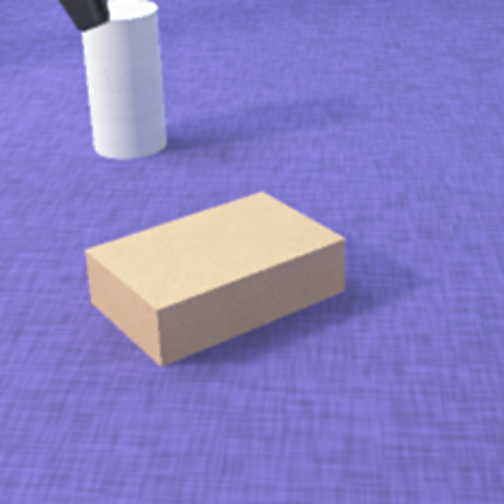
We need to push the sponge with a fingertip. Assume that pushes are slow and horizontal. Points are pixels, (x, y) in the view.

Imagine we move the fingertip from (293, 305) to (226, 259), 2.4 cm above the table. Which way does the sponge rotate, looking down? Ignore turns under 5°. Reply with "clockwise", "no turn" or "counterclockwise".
no turn
